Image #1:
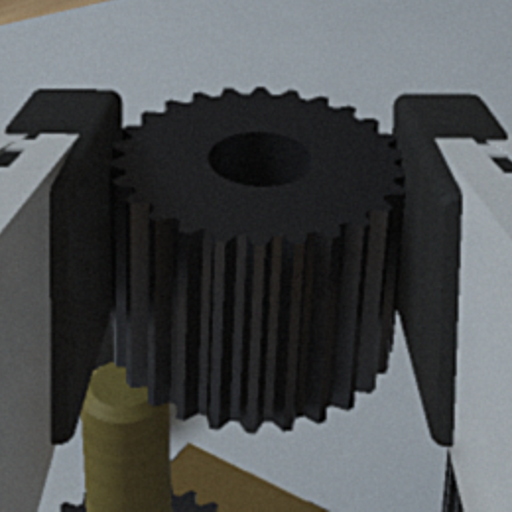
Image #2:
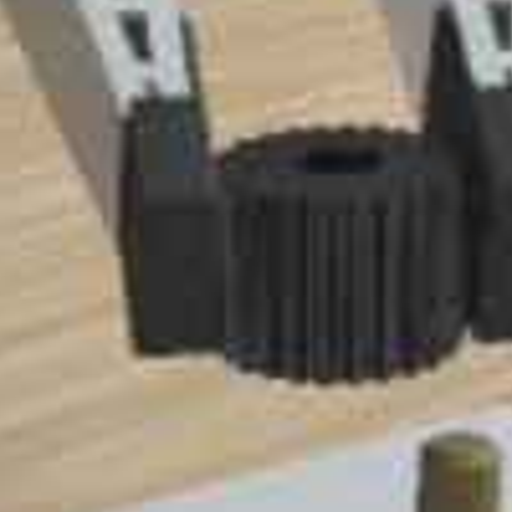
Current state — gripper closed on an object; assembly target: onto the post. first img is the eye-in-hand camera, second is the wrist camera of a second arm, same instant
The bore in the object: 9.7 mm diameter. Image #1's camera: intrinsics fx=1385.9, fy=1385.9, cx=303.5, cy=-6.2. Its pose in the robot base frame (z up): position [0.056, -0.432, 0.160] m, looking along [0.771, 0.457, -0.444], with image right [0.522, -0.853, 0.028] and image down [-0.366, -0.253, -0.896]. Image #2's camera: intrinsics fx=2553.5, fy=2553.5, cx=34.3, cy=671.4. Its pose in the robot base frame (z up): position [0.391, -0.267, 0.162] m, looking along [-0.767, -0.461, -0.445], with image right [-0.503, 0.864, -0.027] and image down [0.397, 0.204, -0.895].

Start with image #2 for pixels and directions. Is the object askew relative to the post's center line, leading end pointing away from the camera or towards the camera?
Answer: away
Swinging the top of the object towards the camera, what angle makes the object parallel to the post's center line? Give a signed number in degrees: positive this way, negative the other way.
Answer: -2
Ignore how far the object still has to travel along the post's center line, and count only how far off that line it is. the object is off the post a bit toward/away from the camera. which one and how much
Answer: away, 2.3 mm
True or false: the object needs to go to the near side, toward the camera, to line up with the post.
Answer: True
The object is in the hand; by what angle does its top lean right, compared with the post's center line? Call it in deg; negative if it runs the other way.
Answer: -1
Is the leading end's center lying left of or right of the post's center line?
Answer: left
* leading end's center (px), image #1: [252, 334]
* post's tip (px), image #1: [124, 383]
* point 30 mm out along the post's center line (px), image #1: [115, 139]
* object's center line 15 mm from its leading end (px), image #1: [258, 205]
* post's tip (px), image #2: [461, 442]
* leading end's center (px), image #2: [336, 340]
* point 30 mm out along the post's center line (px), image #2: [474, 173]
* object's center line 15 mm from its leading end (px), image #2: [337, 207]
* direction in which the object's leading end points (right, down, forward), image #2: [0.05, 0.88, 0.47]
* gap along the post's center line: 10.6 mm
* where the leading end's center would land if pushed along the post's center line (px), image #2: [334, 431]
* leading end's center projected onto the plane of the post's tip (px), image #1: [251, 416]
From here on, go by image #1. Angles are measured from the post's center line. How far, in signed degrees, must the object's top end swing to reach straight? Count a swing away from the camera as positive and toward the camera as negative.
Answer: -2°
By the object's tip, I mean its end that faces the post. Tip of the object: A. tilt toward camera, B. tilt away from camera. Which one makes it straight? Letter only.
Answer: B
